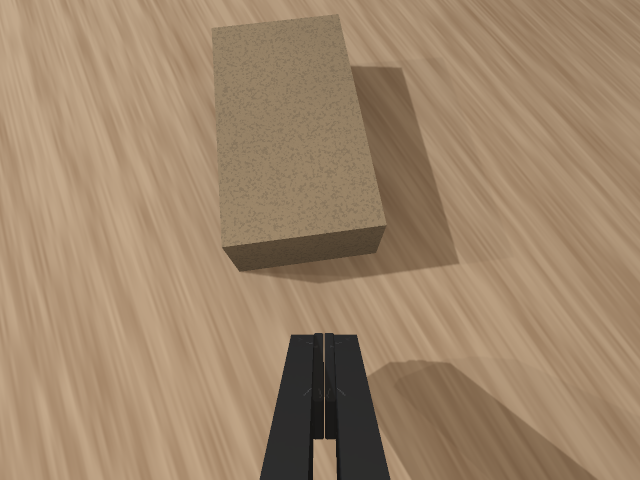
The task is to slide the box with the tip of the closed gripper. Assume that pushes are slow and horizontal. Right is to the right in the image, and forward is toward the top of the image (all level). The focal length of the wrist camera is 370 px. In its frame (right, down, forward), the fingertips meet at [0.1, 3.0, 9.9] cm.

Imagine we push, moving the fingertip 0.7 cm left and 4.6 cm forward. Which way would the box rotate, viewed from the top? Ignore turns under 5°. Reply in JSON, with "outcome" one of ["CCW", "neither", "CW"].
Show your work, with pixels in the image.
The push goes from [324, 351] to [301, 198].
In the image, it goes mostly up.
The center of mass is at [291, 137]. Projected to the push's height, it's at [289, 122].
The push's line passes through the center of mass.
Pushing up, through the center of mass, slides it with almost no turn.
Answer: {"outcome": "neither"}

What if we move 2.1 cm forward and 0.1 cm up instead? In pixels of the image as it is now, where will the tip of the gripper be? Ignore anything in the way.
[323, 273]
